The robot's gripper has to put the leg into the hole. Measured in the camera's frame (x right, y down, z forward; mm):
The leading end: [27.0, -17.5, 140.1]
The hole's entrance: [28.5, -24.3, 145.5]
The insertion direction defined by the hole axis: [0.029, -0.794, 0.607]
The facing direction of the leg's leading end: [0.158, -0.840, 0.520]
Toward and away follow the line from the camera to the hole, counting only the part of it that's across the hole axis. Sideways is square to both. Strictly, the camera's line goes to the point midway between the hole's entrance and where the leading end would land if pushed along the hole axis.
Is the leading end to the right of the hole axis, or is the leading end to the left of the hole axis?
Left
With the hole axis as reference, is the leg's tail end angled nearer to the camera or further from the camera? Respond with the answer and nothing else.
Further
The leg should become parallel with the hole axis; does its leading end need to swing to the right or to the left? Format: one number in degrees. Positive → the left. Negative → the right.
+9
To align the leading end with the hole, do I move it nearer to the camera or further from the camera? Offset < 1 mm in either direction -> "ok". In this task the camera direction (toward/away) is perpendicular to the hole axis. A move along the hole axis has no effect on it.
ok
